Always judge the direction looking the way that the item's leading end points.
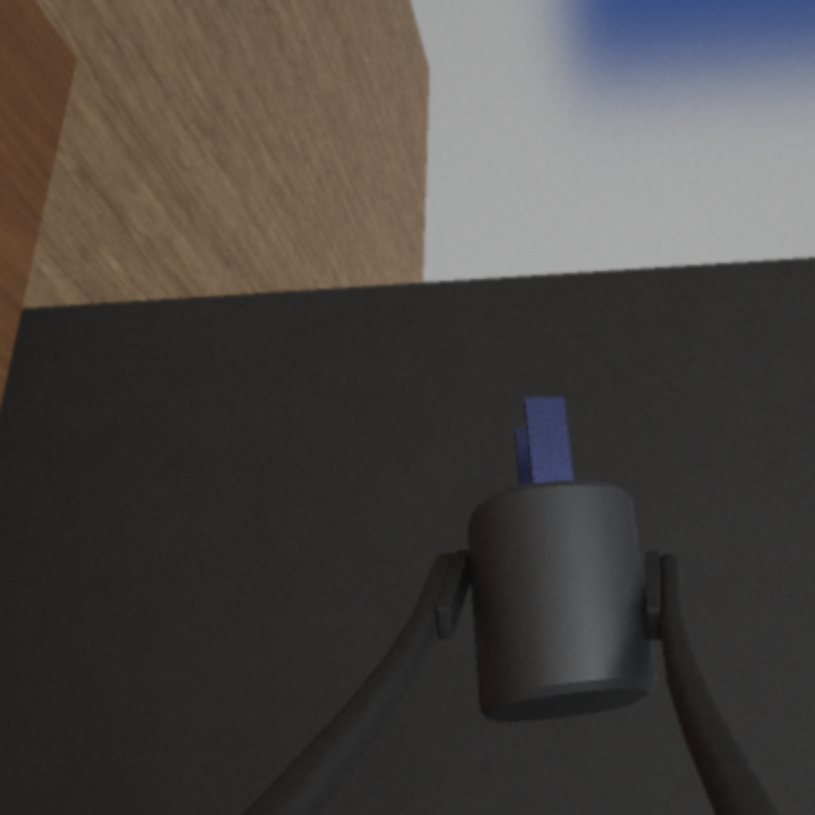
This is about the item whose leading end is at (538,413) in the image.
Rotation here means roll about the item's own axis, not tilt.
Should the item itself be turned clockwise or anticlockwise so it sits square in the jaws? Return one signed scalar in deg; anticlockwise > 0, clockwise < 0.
+14
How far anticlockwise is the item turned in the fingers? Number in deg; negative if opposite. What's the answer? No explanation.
-14
